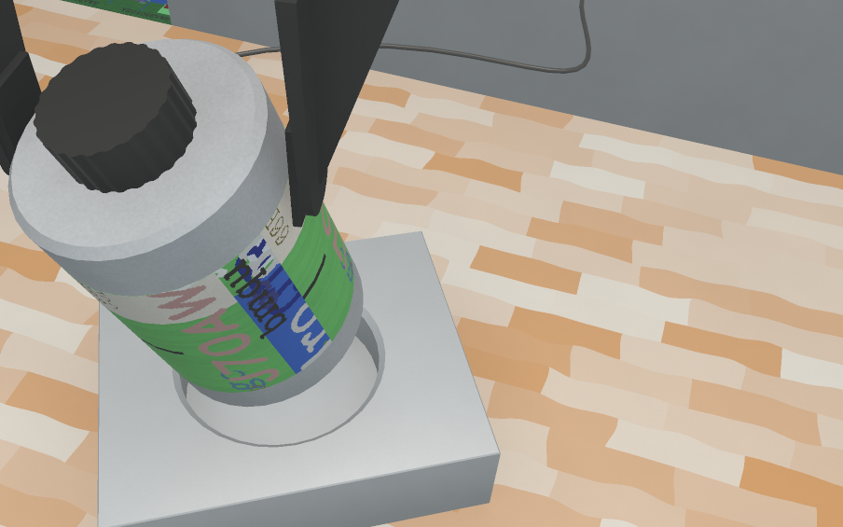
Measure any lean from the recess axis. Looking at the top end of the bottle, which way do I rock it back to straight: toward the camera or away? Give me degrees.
Away from the camera, 10°

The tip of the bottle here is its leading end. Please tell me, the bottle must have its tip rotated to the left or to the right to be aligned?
To the left.

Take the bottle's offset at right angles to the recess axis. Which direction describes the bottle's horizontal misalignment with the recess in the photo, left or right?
Left

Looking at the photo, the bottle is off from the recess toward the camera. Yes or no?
Yes

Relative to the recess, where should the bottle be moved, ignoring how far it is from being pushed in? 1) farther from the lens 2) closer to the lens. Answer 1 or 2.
1
